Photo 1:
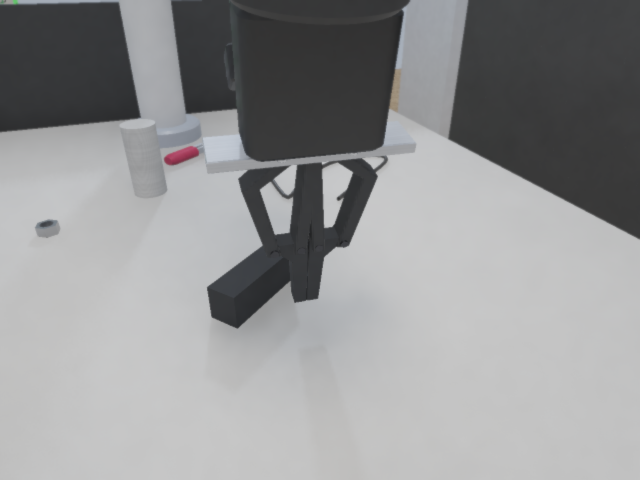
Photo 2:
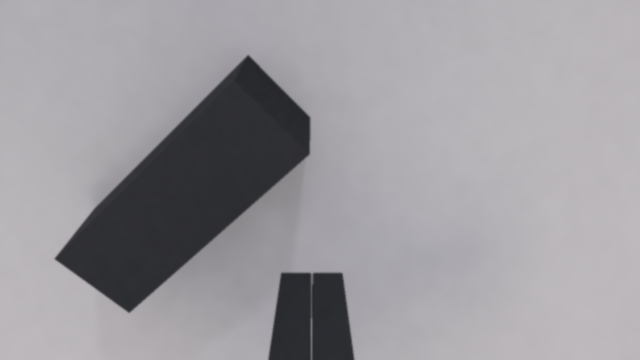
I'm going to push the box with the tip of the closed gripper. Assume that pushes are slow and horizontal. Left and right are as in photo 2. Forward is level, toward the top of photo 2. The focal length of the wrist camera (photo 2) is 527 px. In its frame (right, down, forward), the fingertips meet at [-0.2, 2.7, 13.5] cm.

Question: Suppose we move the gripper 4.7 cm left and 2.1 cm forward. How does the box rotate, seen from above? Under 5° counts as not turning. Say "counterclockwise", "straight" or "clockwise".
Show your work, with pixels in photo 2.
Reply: The push goes from [311, 286] to [114, 216].
In photo 2, it goes mostly left.
The center of mass is at [188, 184]. Projected to the push's height, it's at [184, 192].
The push's line passes below the center of mass.
Pushing left, below the center of mass, turns it clockwise.
Answer: clockwise

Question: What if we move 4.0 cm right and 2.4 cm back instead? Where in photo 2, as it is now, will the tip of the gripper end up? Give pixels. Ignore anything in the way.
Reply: [456, 357]

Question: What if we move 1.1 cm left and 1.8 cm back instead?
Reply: [269, 341]

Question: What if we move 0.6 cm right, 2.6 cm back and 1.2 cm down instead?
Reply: [333, 333]

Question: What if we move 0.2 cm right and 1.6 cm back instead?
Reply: [320, 334]
